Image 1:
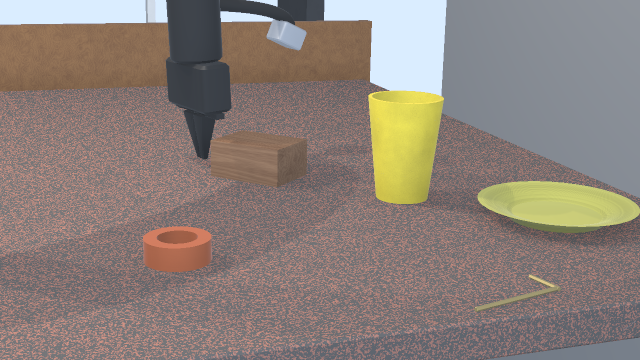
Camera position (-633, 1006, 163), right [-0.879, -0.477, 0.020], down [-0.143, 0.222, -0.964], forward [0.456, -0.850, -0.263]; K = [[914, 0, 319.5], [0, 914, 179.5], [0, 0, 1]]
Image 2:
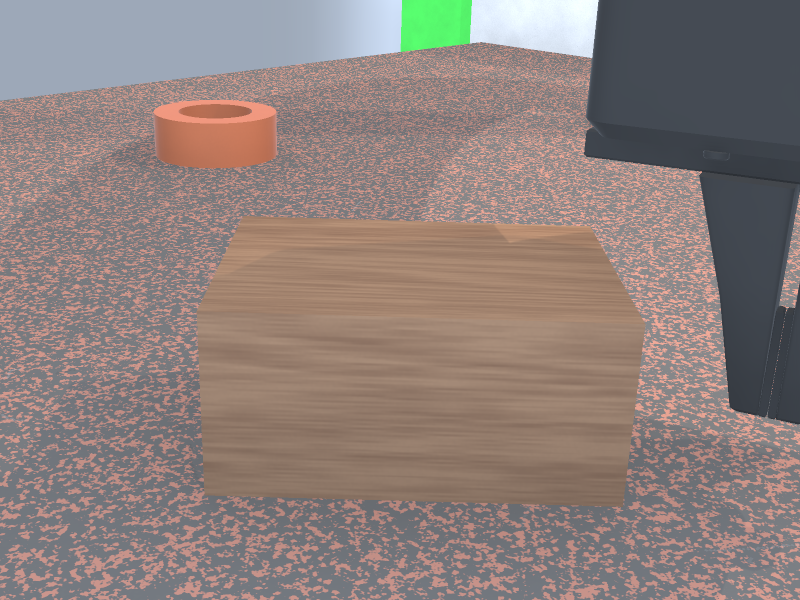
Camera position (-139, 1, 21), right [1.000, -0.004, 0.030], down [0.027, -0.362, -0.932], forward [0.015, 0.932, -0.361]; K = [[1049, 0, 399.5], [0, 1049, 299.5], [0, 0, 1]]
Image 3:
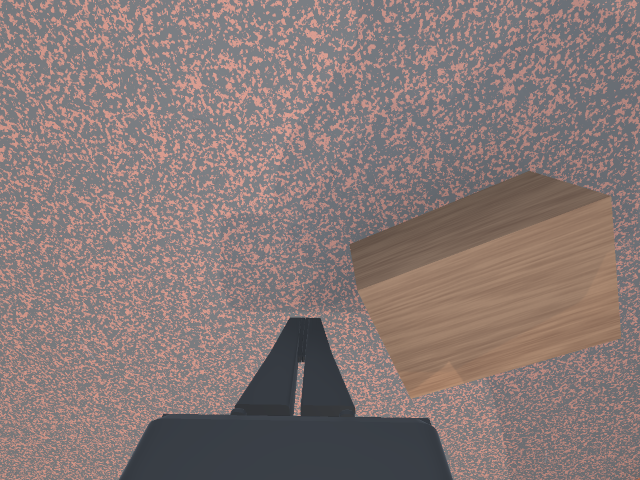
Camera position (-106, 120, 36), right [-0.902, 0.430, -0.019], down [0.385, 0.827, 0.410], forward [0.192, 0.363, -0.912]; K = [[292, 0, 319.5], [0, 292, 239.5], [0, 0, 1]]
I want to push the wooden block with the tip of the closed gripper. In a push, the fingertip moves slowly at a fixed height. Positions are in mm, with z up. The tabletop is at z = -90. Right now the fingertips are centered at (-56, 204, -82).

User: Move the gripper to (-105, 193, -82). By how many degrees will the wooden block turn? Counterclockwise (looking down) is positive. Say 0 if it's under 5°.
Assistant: -16

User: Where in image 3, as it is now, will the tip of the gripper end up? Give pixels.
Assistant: (390, 266)
